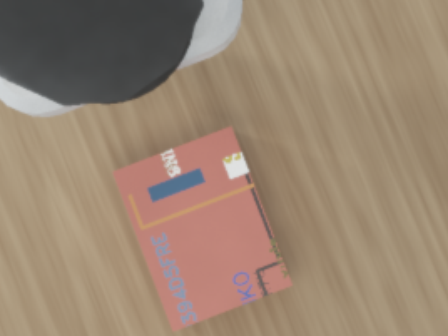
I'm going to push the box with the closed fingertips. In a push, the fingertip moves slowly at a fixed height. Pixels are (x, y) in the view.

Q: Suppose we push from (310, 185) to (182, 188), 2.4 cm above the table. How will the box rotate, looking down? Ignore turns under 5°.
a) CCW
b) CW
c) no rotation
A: a
